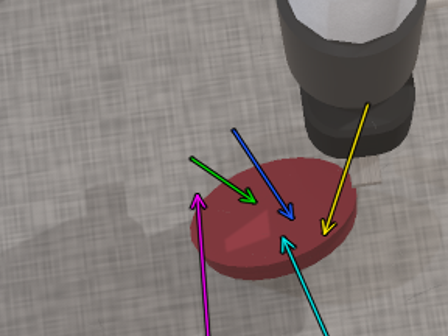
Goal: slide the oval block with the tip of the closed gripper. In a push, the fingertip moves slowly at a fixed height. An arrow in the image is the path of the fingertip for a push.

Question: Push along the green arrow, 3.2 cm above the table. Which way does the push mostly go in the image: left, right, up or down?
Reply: right

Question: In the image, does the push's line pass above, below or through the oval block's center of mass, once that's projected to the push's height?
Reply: Through it

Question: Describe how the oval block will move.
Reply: It slides along with almost no turn.
